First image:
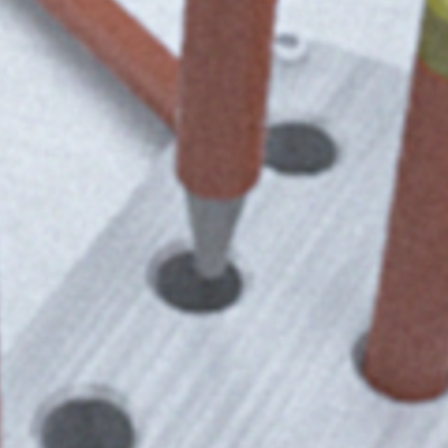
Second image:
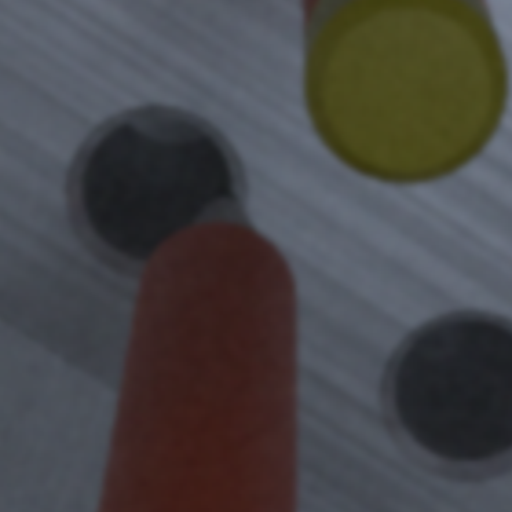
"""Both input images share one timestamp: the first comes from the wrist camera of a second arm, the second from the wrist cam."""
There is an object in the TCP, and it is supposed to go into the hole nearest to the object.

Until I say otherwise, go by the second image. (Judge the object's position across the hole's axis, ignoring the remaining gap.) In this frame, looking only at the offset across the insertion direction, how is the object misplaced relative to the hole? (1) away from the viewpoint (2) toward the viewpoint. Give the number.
2

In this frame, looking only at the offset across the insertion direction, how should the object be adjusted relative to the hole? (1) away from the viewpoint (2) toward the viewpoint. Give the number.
1

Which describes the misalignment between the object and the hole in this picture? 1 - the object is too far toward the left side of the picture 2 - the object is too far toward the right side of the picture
2

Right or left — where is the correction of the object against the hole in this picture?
Left

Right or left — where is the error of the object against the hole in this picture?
Right
